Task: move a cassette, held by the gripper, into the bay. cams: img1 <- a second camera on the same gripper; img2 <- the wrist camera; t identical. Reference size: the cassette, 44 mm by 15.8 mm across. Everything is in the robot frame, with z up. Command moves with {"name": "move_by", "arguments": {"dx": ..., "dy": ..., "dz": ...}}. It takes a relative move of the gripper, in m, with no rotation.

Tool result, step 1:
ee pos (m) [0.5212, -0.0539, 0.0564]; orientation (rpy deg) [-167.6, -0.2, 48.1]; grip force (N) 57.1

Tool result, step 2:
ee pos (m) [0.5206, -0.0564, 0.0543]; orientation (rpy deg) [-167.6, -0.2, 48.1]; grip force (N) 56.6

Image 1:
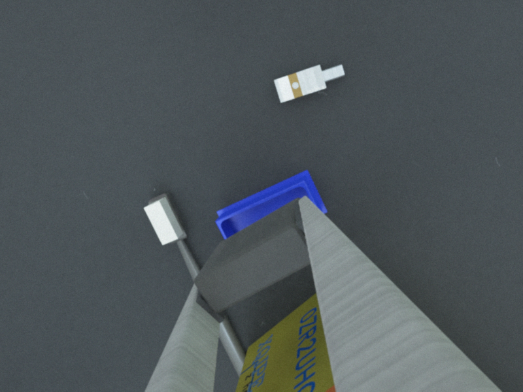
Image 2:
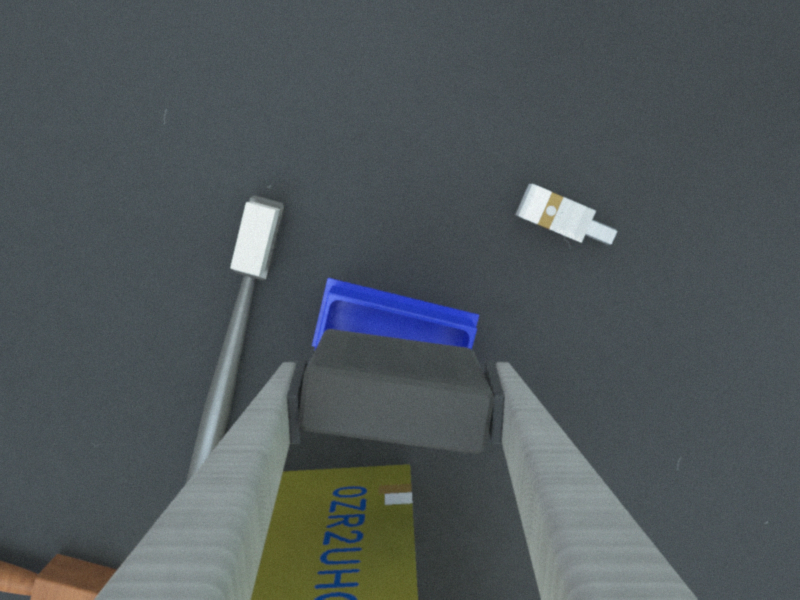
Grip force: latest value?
56.6 N
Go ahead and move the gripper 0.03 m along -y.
{"name": "move_by", "arguments": {"dx": 0.0000, "dy": -0.0300, "dz": 0.0000}}
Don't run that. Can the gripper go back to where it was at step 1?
{"name": "move_by", "arguments": {"dx": 0.0006, "dy": 0.0025, "dz": 0.0021}}
